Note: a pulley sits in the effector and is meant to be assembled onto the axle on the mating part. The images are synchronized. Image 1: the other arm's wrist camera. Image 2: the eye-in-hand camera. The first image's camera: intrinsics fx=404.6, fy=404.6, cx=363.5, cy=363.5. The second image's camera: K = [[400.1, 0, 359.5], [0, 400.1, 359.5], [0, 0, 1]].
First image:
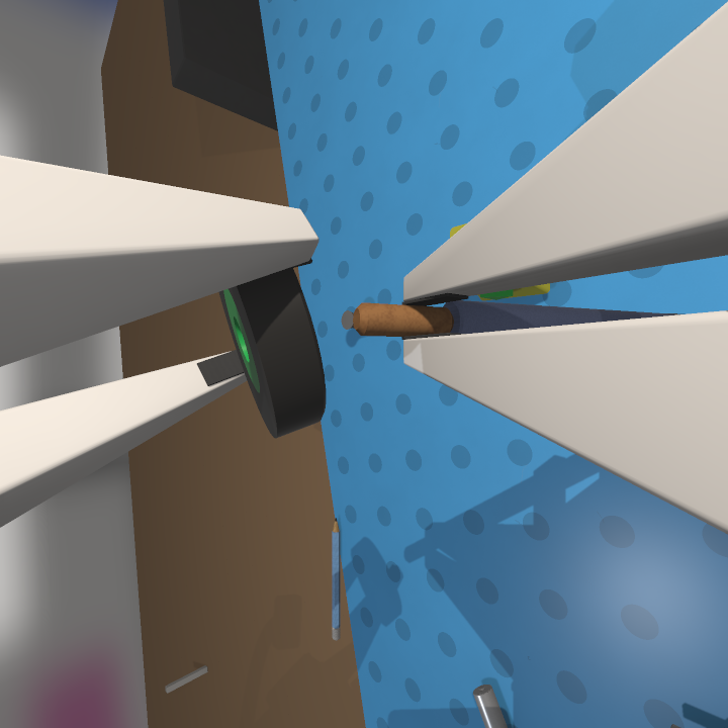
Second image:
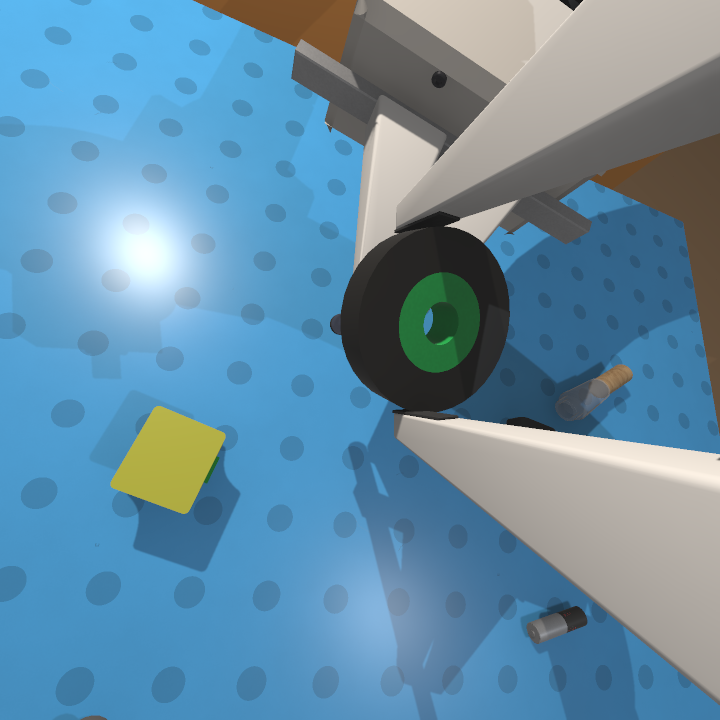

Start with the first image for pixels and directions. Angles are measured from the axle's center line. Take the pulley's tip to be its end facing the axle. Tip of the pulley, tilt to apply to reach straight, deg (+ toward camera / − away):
3°
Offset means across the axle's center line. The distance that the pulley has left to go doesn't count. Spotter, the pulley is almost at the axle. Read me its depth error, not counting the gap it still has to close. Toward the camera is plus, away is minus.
+1 mm
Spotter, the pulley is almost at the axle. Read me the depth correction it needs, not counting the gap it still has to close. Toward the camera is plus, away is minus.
-1 mm
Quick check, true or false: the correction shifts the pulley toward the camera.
False
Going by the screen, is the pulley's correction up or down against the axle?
The correction is up on the screen.
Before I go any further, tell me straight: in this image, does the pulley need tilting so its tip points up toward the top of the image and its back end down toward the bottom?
No
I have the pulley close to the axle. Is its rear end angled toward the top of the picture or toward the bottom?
Bottom
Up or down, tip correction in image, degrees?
Down 17°
